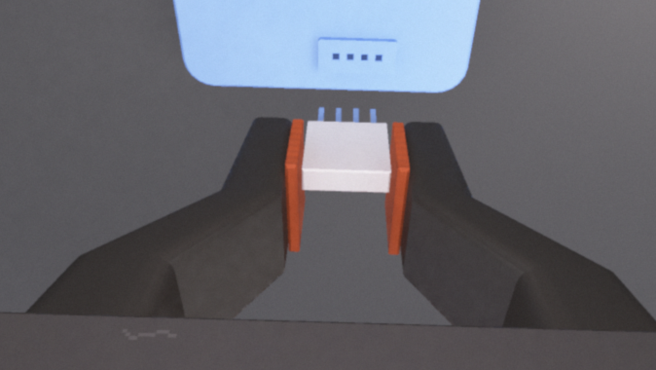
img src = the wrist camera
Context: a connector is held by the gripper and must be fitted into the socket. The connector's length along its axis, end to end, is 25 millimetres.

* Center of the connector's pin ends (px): (347, 110)
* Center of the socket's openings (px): (357, 57)
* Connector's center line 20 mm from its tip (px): (346, 166)
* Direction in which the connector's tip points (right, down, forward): [0.02, -0.62, 0.79]
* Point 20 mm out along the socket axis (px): (357, 96)
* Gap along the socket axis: 27.3 mm
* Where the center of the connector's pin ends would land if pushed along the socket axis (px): (348, 55)
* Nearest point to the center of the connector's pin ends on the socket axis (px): (357, 113)
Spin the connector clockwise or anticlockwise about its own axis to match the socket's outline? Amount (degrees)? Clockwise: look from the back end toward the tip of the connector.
0°
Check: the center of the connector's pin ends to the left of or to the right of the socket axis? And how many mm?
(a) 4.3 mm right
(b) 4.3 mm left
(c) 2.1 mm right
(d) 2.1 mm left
d
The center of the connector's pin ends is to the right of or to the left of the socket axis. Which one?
Left
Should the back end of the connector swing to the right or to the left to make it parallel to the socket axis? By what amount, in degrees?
0°
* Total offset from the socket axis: 2.2 mm
